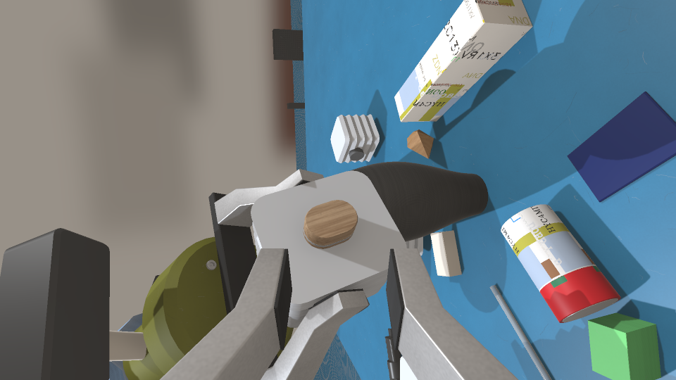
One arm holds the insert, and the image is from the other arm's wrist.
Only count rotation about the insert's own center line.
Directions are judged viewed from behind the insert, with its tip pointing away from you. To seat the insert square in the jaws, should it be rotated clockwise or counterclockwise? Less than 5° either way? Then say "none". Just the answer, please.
Counterclockwise
